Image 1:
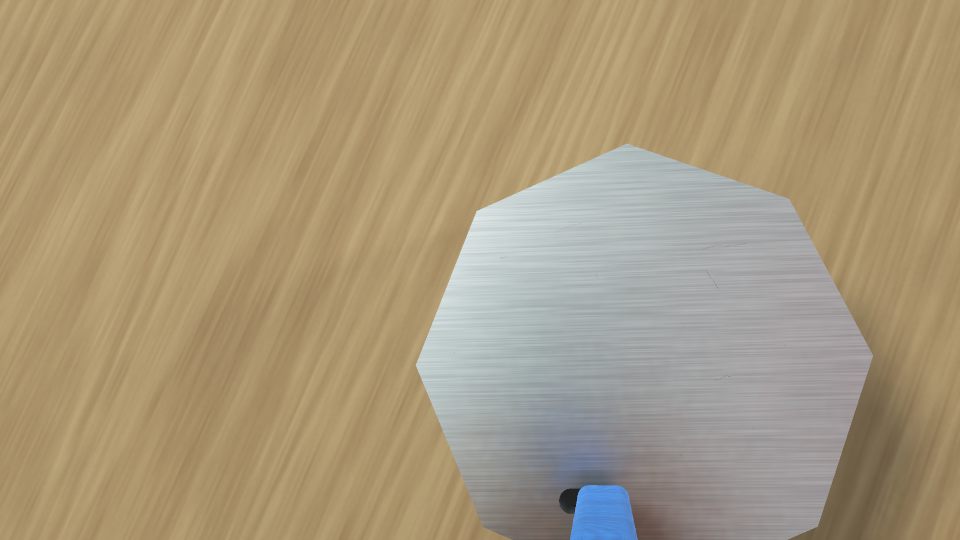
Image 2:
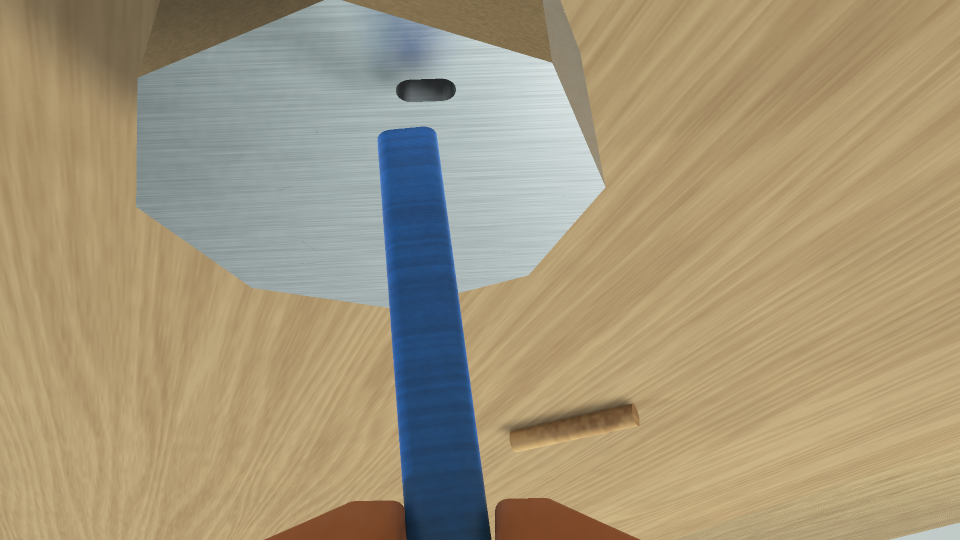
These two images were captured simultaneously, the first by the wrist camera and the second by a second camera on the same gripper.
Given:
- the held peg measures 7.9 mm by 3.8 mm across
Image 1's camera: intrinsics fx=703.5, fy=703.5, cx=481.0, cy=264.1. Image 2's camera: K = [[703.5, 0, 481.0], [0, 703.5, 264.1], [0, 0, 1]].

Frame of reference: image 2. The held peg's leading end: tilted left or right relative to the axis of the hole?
left
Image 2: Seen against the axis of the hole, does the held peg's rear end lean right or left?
right
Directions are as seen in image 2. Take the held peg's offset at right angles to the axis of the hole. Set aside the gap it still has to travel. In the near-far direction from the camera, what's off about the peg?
It's too far from the camera.
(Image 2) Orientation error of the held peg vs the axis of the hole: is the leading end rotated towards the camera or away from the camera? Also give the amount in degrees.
away, 1°
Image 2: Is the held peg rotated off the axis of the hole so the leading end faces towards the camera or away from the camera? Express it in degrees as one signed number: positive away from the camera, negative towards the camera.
1
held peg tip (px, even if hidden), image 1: (603, 497)
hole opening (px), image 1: (583, 501)
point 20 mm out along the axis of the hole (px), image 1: (591, 528)
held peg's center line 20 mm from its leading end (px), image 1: (603, 526)
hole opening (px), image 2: (425, 90)
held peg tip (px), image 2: (406, 135)
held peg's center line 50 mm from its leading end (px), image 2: (447, 523)
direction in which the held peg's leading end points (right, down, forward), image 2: [-0.13, -0.83, 0.53]
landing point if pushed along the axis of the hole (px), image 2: (406, 100)
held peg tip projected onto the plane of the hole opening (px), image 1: (600, 490)
